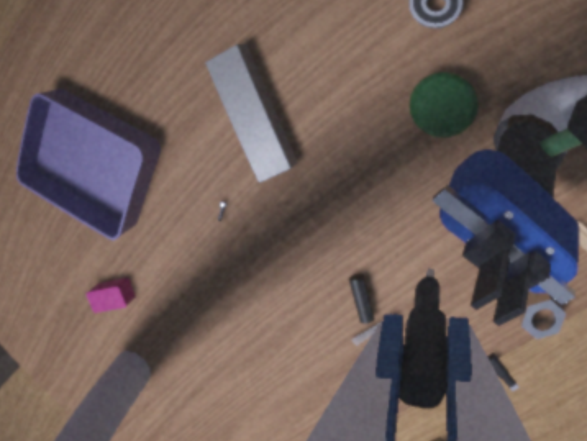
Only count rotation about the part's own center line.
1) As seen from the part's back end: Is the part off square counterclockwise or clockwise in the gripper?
clockwise

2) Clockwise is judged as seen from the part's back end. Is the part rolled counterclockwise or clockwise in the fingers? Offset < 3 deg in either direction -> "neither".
clockwise

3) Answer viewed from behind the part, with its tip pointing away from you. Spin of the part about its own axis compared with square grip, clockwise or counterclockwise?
clockwise

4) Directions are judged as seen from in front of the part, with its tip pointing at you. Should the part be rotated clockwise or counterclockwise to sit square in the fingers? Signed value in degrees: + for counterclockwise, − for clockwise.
-15
